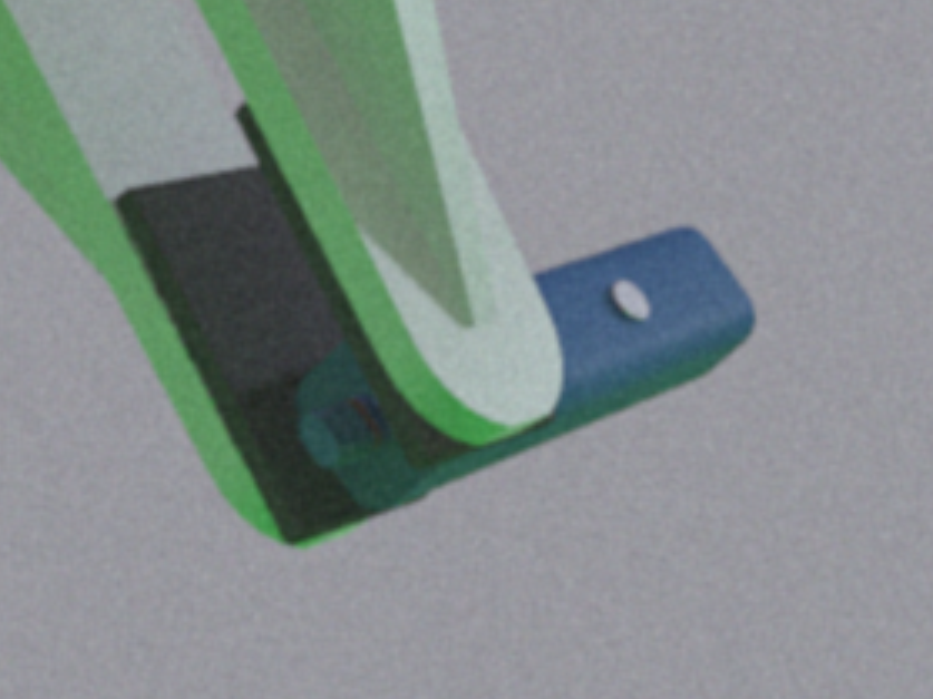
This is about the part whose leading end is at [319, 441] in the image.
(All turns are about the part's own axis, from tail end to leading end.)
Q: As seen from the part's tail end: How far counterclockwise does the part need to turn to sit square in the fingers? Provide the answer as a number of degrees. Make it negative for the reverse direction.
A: 9
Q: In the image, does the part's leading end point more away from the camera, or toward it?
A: toward
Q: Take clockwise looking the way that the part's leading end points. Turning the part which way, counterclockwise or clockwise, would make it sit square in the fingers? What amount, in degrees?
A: counterclockwise, 9°
